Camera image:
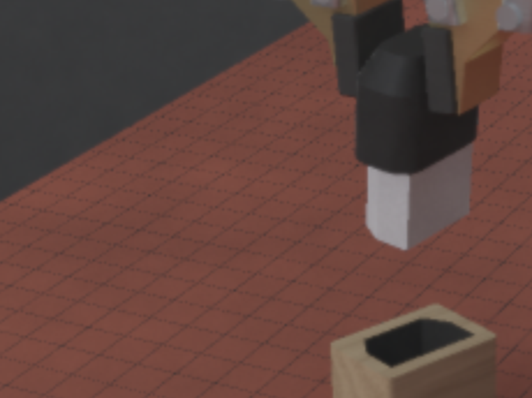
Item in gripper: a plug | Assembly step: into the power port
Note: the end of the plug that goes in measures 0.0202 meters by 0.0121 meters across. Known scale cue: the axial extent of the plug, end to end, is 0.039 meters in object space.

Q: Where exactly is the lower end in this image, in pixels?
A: (413, 223)
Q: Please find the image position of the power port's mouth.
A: (413, 339)
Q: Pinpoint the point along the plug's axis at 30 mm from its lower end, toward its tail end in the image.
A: (419, 82)
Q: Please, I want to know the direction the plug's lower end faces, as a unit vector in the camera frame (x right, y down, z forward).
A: [0.00, 0.90, 0.43]
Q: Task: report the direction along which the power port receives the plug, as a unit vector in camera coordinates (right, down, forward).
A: [0.05, 0.93, 0.36]
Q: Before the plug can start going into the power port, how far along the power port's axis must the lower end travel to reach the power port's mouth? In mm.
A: 20 mm
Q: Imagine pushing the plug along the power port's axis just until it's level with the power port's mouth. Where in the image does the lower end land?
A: (415, 313)
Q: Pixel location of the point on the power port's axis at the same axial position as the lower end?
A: (410, 247)
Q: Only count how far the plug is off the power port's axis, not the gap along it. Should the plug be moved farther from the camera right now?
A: No
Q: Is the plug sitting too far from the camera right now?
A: Yes
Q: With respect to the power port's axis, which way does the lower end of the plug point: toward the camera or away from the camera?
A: Away
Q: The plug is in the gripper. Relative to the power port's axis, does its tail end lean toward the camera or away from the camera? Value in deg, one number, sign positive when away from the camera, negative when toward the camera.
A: -4.3
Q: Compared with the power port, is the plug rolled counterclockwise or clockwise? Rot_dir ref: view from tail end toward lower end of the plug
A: Counterclockwise
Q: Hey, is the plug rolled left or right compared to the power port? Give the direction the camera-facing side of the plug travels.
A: Right
